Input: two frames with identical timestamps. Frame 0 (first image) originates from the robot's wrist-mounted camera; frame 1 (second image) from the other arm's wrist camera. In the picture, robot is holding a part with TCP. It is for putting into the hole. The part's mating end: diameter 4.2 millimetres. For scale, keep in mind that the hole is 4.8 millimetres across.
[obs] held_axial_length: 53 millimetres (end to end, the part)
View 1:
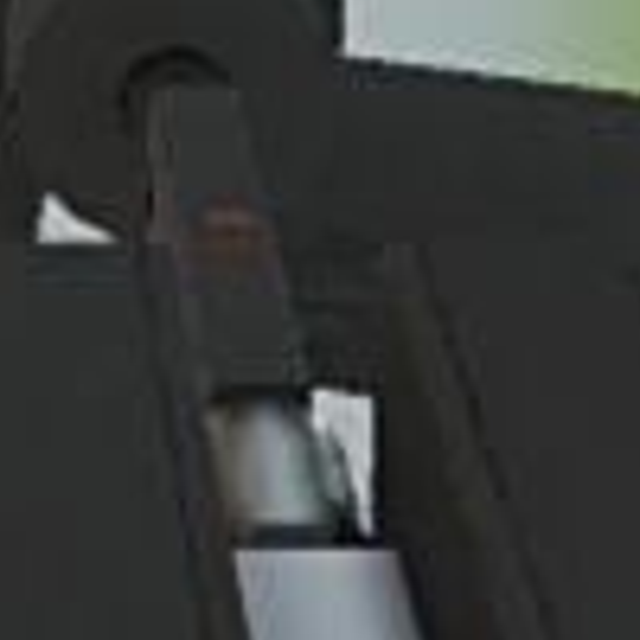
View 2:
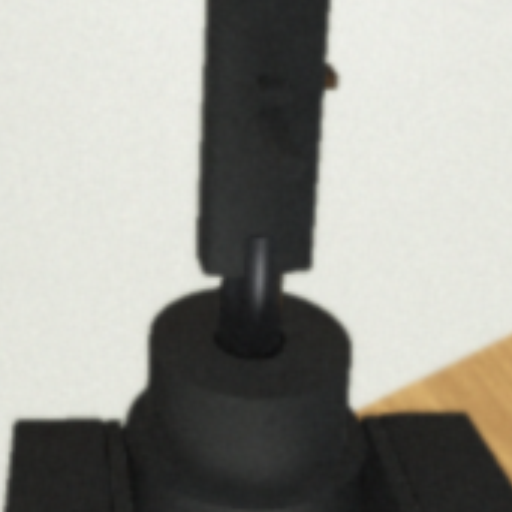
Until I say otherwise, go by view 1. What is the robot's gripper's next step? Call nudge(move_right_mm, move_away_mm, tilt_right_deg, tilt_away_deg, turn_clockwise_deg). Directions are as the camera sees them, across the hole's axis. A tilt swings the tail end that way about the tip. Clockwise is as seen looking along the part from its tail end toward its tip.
nudge(-0.1, -0.1, 0, 0, 0)

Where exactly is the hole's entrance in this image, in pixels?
(175, 100)

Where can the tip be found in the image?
(177, 103)

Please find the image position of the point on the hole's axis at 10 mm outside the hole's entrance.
(200, 212)

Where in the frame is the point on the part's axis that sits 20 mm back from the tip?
(230, 346)

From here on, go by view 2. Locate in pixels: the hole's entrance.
(250, 339)

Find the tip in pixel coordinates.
(249, 337)

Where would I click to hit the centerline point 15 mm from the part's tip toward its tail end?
(259, 139)

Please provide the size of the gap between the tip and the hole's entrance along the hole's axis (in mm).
0

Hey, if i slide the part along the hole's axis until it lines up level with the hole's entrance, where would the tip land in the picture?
(249, 339)

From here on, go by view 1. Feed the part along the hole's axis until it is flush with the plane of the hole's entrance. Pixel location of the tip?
(177, 102)
